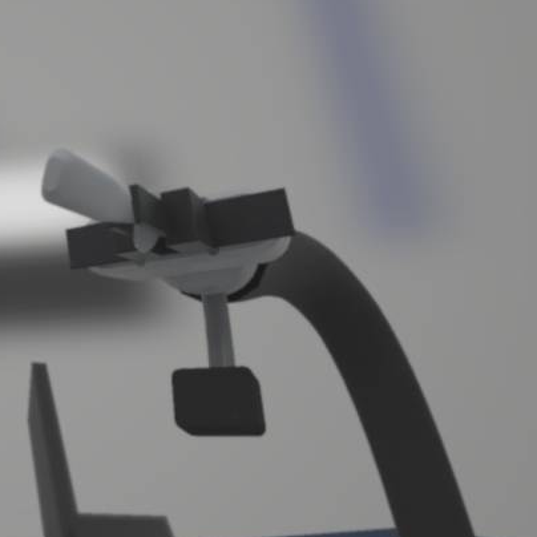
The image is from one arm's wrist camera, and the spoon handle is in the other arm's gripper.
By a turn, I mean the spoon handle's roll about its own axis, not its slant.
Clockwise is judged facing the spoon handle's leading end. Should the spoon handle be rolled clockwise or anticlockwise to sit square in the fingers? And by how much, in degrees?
Anticlockwise, 23°

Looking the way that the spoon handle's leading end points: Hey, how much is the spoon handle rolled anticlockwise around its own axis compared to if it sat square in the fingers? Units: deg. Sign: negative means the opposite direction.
23
